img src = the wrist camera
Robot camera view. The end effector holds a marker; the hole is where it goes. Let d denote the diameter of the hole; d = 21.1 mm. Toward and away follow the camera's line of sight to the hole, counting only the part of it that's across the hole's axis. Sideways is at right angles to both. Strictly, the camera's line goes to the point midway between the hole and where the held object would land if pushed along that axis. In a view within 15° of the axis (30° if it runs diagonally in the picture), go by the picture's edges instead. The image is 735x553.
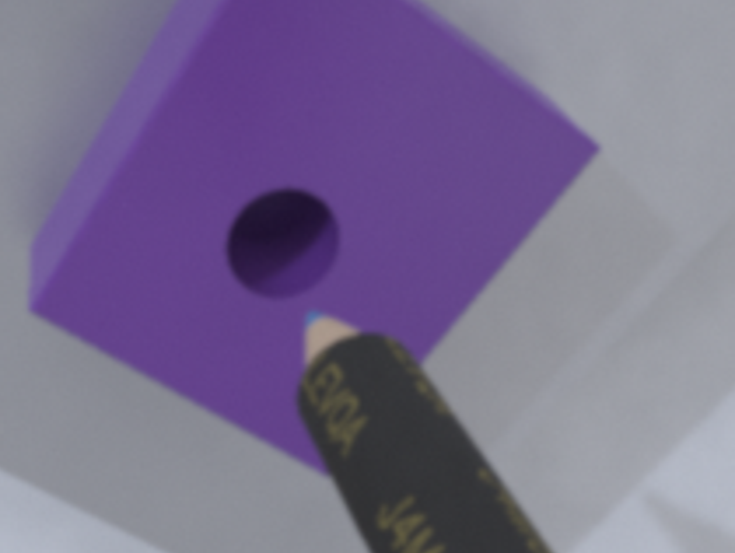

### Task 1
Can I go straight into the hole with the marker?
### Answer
Not yet. Swing the marker's rear end 5 degrees left and 3 degrees to the near side, pivoting on its leading end. Shift the marker 0.9 mm to the far side. Then slide it straight in.
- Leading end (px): (312, 316)
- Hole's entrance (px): (283, 244)
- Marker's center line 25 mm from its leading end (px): (356, 389)
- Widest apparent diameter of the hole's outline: 118 px
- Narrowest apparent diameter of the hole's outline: 106 px
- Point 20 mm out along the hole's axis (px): (299, 289)
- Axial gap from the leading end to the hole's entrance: 33.2 mm
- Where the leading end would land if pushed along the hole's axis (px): (283, 239)
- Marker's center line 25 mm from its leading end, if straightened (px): (339, 389)
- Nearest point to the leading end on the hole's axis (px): (311, 322)
